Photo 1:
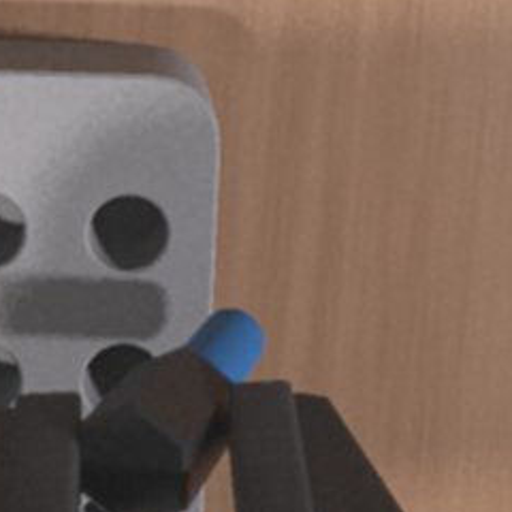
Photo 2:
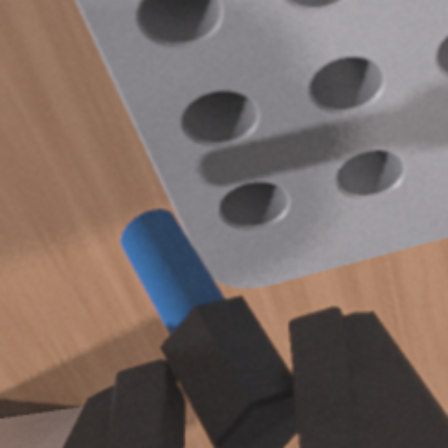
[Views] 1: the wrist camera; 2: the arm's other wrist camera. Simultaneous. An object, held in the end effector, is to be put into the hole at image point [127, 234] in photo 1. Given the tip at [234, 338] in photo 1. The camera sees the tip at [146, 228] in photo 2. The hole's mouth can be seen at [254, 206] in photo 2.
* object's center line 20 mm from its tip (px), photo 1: [171, 417]
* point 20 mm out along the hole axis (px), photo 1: [125, 302]
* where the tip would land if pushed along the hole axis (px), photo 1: [229, 314]
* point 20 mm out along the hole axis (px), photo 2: [275, 343]
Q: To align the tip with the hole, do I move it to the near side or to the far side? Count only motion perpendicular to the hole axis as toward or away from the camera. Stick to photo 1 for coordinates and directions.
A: near side
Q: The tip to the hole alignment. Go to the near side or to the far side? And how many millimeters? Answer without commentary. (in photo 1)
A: 10.5 mm to the near side
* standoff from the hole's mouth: 6.6 mm
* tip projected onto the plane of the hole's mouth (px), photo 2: [144, 186]
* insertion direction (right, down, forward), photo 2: [-0.18, -0.62, 0.77]
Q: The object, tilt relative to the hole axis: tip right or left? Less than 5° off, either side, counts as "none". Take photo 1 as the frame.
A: right
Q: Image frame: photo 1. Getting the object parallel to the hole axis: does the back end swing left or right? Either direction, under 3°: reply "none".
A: right
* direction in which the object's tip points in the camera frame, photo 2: [-0.52, -0.50, 0.70]
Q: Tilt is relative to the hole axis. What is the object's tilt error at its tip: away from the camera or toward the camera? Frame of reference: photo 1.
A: The tip is off by 4° away from the camera.
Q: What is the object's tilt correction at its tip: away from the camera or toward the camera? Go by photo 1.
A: The tip needs 4° toward the camera.
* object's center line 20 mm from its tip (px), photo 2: [220, 355]
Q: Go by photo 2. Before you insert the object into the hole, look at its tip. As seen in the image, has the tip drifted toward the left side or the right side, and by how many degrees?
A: The left side, 21 degrees
